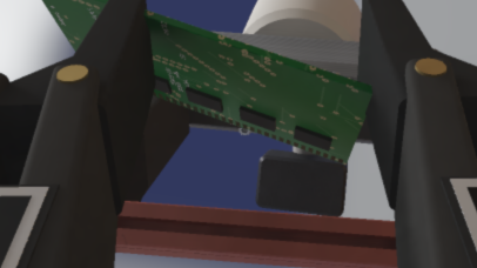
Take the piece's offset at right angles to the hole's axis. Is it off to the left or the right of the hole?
left

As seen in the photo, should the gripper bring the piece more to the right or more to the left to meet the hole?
It should bring it more to the right.

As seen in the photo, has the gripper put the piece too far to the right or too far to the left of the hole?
It has put it too far to the left.

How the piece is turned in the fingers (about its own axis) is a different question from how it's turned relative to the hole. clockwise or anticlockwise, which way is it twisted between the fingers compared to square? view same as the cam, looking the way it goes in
clockwise

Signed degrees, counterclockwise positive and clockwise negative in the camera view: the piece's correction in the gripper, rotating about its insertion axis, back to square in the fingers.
21°

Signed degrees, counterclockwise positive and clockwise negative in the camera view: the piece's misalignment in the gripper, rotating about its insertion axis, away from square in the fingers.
-21°

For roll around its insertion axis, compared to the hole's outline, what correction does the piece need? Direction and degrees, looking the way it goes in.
Counterclockwise 16°

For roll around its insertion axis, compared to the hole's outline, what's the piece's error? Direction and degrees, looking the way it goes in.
Clockwise 16°

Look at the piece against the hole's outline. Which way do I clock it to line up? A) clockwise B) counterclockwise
B

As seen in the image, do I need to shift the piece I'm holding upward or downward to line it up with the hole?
downward

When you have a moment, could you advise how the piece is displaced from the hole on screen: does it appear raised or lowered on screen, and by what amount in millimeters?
Raised, 29 mm

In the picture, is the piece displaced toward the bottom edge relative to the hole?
No

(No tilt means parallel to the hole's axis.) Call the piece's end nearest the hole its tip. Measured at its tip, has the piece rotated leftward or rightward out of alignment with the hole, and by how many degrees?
Leftward, 3°
